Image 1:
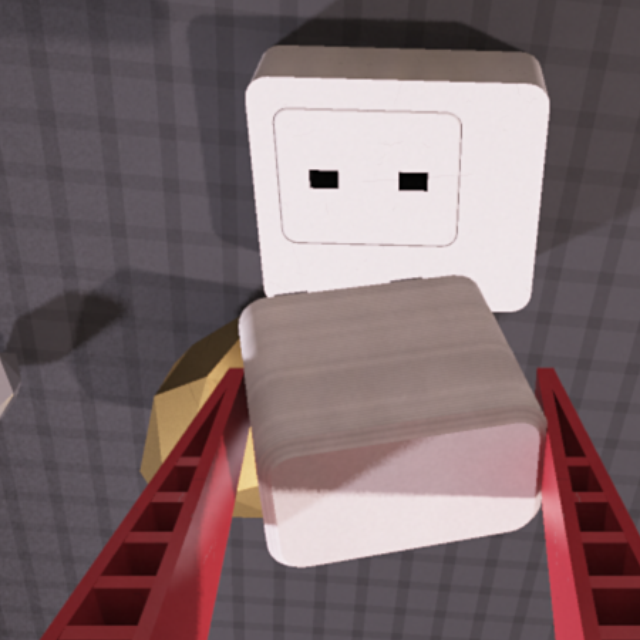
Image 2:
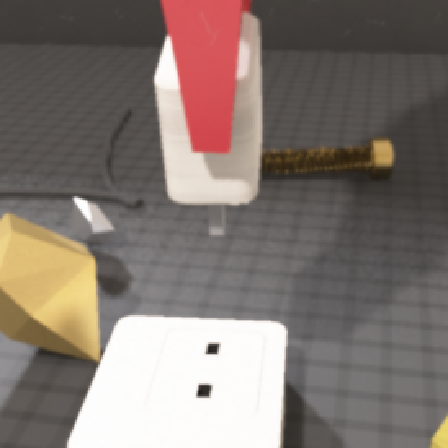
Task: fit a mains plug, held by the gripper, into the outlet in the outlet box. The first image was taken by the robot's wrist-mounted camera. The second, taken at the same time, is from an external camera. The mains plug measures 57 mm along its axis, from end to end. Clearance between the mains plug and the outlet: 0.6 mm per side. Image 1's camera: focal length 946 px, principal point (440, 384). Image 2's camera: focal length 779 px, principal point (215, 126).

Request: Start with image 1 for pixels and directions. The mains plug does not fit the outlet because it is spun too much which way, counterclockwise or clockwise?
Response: counterclockwise
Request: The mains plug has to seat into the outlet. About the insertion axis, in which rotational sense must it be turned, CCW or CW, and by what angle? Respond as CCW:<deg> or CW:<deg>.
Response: CW:2
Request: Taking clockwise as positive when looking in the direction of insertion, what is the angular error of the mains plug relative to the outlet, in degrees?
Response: -2°
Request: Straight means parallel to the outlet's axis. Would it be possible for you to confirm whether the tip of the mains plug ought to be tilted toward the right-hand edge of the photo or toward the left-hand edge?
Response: It ought to be tilted toward the right-hand edge.
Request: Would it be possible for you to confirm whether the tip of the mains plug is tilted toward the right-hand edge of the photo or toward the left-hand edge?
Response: It is tilted toward the left-hand edge.
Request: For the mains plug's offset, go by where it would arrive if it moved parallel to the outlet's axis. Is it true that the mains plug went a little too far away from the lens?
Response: No
